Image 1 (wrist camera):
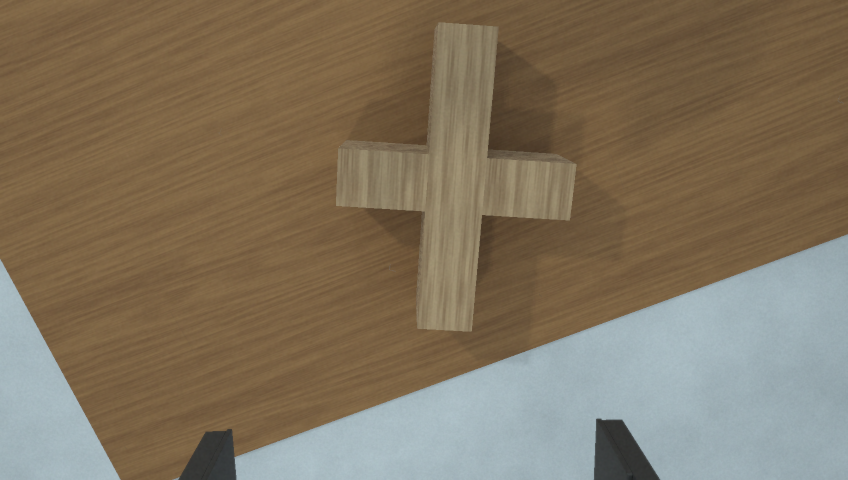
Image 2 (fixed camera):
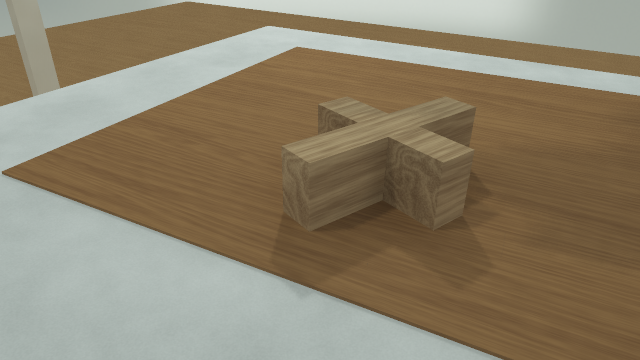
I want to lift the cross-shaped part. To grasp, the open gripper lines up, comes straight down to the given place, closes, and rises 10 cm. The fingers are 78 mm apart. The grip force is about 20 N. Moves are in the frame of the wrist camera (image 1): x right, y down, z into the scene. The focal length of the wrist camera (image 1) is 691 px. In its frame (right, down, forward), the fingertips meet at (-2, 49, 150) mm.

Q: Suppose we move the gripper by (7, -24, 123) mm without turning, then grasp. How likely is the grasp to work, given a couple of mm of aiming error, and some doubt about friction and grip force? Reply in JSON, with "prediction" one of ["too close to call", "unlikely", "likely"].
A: {"prediction": "likely"}

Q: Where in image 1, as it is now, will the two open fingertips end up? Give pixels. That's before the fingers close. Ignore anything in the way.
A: (338, 306) and (535, 301)

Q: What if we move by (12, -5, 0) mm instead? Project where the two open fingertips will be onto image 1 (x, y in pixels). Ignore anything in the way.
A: (291, 444) and (649, 433)

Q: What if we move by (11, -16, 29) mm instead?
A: (308, 371) and (608, 363)

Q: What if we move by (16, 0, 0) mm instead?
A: (308, 467) and (666, 457)
